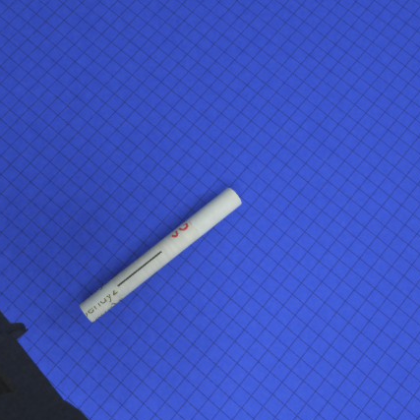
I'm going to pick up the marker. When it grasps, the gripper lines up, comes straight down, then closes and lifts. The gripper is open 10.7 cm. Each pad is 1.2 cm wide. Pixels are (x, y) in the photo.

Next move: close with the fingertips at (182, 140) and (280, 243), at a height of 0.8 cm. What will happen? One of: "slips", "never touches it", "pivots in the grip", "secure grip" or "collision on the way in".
secure grip
